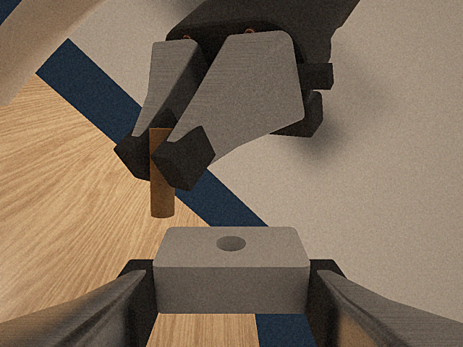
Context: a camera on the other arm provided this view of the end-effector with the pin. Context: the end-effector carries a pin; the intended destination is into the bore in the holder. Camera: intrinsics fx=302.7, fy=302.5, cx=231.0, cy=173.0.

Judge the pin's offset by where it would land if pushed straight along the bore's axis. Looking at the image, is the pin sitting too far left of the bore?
Yes
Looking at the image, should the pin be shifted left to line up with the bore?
No
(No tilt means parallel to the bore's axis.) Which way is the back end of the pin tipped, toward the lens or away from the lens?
Away from the lens
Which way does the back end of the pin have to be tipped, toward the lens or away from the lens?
Toward the lens
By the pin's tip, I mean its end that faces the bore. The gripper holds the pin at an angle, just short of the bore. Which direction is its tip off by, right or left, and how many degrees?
Left, 2.9 degrees
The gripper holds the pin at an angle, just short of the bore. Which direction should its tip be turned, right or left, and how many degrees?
Right, 2.9 degrees
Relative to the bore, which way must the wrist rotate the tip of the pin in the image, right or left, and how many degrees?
Right, 2.9 degrees
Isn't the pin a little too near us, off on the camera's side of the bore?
No
